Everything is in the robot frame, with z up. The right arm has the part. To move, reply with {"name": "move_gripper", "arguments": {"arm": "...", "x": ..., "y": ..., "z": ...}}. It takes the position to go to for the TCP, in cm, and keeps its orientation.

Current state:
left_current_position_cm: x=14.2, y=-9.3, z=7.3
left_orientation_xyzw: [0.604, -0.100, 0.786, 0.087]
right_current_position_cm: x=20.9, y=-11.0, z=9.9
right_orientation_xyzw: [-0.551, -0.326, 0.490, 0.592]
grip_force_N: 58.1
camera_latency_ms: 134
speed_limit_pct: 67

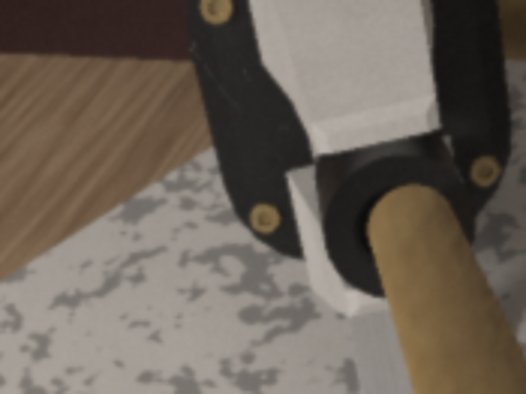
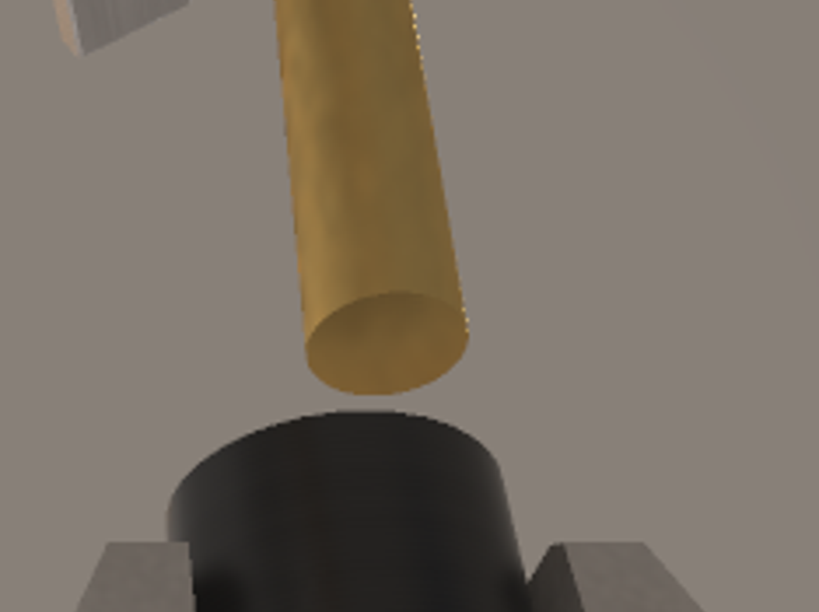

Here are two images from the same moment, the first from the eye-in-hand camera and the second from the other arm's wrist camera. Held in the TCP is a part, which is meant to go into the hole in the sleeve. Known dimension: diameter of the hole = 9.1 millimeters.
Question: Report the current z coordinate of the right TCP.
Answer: 9.9 cm
